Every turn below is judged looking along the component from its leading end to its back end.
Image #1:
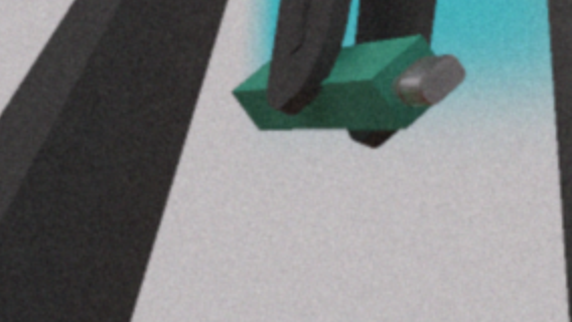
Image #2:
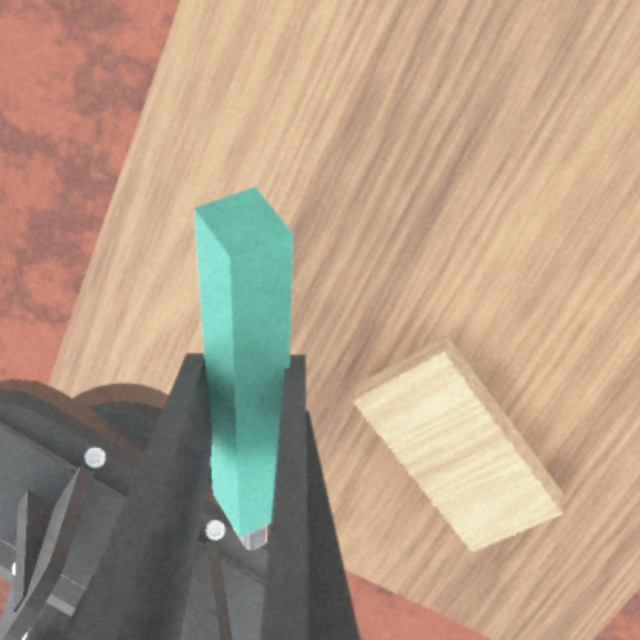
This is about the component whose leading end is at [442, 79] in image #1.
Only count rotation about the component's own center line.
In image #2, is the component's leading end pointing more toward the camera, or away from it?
away

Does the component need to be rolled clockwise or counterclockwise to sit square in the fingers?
counterclockwise
